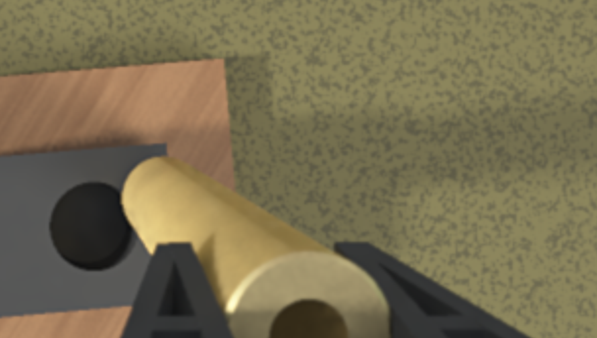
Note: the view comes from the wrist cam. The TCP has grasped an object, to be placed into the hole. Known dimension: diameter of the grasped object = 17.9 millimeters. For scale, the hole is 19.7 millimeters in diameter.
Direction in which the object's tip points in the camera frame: [-0.01, -0.06, 1.00]
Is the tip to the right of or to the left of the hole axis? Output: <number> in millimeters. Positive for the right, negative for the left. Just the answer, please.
+15
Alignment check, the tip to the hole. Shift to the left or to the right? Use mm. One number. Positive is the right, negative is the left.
-15
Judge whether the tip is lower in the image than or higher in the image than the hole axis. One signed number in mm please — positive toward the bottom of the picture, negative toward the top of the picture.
-6
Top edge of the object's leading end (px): [164, 156]
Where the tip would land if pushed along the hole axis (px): [161, 197]
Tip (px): [163, 197]
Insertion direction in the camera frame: [-0.04, 0.03, 1.00]
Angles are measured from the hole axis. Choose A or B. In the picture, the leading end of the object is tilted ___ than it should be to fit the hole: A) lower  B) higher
B
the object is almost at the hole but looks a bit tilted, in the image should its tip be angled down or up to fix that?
its tip should be angled down.
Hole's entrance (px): [94, 226]
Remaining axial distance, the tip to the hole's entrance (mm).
Can't tell exactly from nearly end-on: probably 0 to 15 mm. A look from the side would help.
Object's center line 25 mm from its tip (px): [179, 212]
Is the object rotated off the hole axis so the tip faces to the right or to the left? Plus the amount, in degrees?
1° right
